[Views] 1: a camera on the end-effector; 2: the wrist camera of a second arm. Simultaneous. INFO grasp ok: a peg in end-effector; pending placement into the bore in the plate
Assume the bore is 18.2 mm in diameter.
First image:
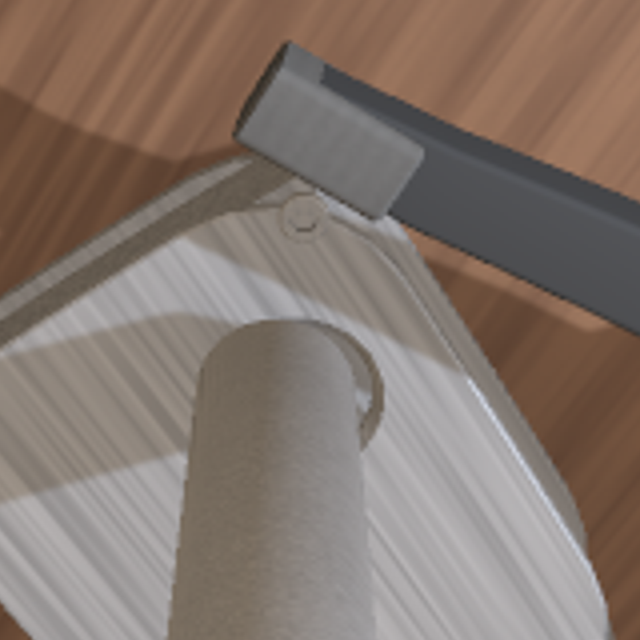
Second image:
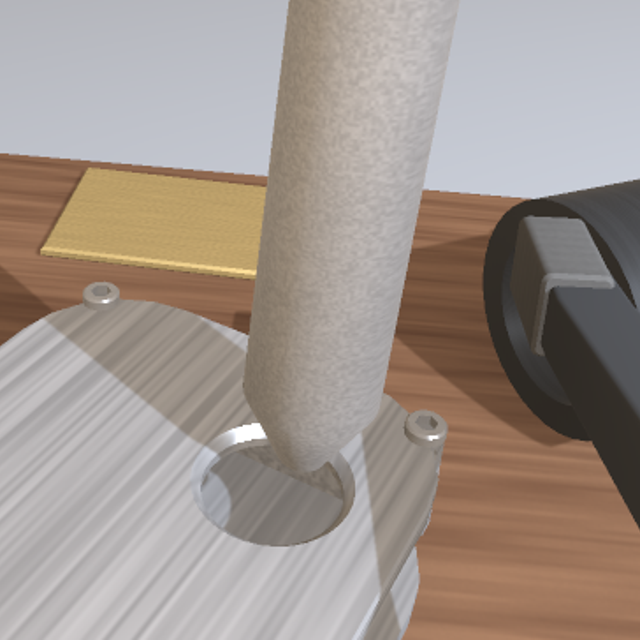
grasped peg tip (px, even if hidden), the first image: (276, 358)
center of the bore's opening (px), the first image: (295, 399)
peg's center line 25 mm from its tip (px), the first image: (274, 447)
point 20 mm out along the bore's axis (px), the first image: (295, 480)
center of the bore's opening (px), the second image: (273, 480)
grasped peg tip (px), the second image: (301, 454)
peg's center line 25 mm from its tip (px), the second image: (327, 294)
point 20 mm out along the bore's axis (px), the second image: (284, 354)
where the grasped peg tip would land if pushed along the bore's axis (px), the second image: (301, 456)
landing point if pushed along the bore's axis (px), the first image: (276, 357)
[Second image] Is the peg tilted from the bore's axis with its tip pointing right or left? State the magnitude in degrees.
2° left
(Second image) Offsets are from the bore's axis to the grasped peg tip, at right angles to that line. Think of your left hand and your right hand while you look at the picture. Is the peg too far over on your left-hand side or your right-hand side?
It's too far over on the right-hand side.
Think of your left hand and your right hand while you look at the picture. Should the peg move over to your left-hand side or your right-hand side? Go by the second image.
It should move over to the left-hand side.
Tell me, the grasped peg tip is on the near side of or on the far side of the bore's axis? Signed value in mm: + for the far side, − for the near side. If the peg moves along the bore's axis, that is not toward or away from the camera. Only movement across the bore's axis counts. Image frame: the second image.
4.8
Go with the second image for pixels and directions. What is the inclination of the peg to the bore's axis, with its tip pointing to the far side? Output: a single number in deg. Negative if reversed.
-2
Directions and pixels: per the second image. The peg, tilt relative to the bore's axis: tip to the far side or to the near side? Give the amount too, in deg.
2° to the near side
